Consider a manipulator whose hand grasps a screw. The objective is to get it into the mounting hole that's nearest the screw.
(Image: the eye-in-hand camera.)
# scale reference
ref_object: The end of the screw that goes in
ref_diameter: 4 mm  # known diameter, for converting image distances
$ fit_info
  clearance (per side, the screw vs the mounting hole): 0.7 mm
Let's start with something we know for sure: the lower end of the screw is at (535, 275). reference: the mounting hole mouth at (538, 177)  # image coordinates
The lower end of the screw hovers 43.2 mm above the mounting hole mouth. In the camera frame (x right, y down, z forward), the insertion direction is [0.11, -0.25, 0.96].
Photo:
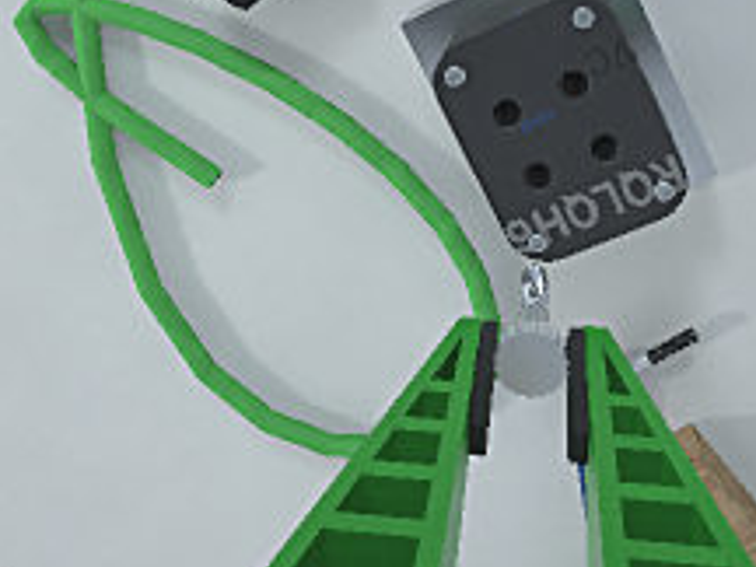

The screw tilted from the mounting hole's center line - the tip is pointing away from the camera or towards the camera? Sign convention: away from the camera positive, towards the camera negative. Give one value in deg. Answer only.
-0.1

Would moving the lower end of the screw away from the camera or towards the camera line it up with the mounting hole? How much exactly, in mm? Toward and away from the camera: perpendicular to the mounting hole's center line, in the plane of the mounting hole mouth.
0 mm
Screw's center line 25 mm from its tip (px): (531, 362)
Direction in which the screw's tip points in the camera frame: [0.11, -0.25, 0.96]
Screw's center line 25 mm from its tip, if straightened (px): (531, 362)
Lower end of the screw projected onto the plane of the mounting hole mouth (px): (538, 177)
